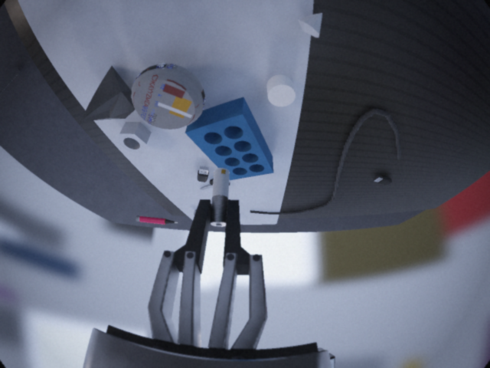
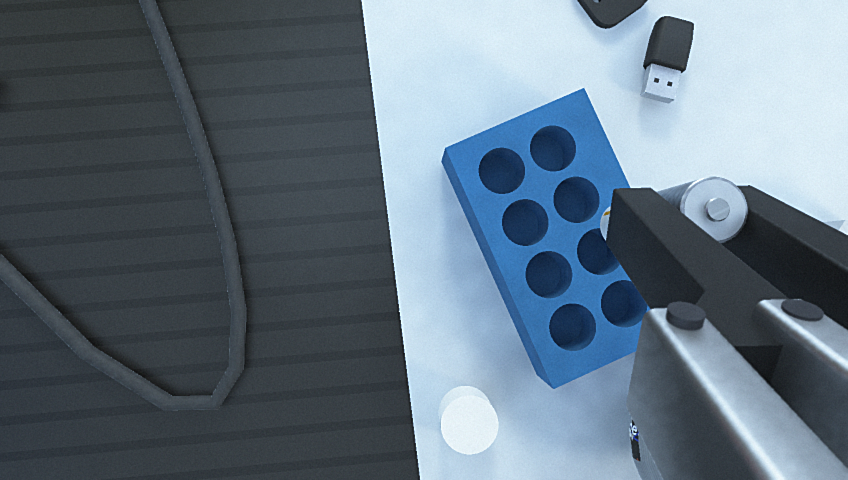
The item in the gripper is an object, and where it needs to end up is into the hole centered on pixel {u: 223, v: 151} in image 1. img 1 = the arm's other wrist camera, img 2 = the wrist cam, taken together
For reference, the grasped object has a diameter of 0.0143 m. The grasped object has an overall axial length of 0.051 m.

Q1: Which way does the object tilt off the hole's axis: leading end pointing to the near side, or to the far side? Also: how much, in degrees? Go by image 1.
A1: Far side, 1.3°

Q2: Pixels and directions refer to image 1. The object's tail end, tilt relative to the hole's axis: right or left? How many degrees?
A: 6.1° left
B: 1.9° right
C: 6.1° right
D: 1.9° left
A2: B

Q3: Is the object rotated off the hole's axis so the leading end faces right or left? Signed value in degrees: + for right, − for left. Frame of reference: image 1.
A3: -1.9

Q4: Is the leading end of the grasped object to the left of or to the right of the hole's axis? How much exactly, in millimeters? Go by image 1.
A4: Right, 1 mm

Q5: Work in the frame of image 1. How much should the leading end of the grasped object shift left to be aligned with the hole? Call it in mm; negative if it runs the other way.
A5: 1

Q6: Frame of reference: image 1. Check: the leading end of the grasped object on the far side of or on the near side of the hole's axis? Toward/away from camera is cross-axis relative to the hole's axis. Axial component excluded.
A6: Far side

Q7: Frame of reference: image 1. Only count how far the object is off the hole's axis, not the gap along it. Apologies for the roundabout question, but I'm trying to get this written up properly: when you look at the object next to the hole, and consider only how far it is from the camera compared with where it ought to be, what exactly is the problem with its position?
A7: It's too far from the camera

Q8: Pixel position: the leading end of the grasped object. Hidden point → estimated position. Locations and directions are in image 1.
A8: [221, 171]

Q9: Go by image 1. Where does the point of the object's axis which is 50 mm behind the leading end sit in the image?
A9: [218, 224]

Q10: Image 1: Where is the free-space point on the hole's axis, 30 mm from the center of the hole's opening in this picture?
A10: [220, 179]

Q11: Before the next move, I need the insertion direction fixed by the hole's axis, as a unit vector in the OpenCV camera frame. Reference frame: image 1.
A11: [0.03, -0.89, 0.46]

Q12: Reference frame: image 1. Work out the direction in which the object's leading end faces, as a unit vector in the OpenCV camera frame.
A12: [-0.01, -0.88, 0.47]

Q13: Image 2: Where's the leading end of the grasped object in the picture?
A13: [622, 225]

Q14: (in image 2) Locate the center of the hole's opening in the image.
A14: [600, 251]

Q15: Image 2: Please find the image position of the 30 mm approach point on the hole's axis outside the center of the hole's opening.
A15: [639, 248]

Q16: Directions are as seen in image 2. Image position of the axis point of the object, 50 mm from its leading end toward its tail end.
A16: [714, 210]

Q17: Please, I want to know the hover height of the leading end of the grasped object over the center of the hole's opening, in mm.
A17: 18 mm

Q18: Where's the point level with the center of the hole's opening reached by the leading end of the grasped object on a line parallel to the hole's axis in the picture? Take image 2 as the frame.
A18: [600, 229]

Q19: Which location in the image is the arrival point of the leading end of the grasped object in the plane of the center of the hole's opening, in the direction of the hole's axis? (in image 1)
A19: [223, 155]

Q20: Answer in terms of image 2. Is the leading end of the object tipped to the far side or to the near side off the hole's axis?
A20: Far side
